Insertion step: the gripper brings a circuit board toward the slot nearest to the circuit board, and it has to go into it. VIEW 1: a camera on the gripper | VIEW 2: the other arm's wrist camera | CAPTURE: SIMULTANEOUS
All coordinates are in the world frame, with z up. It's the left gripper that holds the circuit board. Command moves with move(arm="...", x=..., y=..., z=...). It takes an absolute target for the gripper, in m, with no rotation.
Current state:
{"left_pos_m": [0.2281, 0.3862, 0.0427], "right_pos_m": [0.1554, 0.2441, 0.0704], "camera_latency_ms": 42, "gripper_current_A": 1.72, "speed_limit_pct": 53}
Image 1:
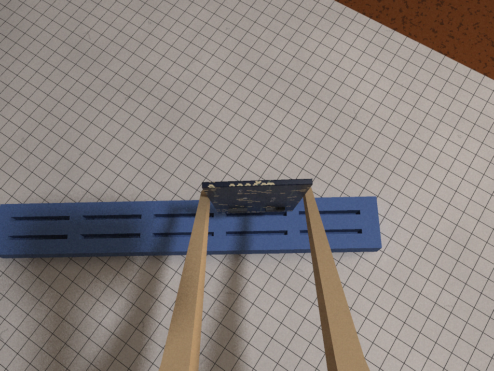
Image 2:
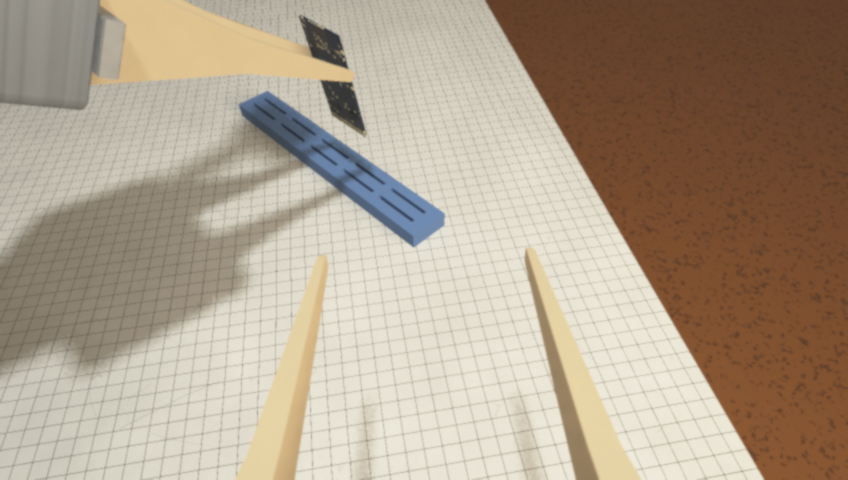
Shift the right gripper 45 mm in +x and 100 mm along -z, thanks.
move(arm="right", x=0.2004, y=0.2441, z=-0.0296)

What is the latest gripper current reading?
1.72 A
